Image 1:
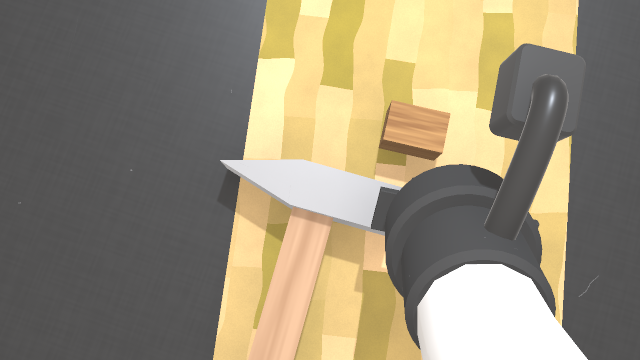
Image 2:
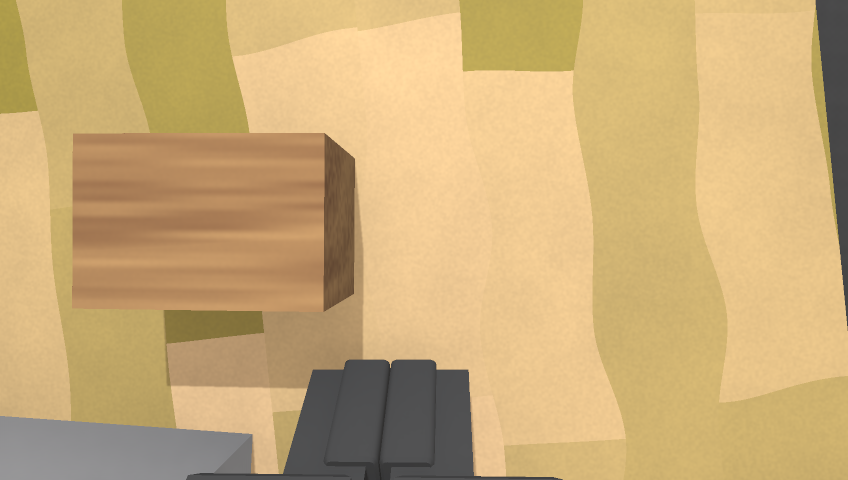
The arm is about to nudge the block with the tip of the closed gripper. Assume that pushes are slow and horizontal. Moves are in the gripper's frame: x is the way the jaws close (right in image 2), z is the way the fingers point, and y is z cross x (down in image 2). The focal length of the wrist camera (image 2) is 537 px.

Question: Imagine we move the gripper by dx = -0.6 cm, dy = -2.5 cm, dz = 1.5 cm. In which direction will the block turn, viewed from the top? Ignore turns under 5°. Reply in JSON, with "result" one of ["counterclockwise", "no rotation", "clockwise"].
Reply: {"result": "counterclockwise"}

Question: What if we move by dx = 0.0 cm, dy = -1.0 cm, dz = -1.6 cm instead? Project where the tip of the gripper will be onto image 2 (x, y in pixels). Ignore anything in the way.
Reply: (380, 433)

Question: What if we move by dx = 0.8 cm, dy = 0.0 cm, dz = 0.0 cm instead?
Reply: (437, 396)
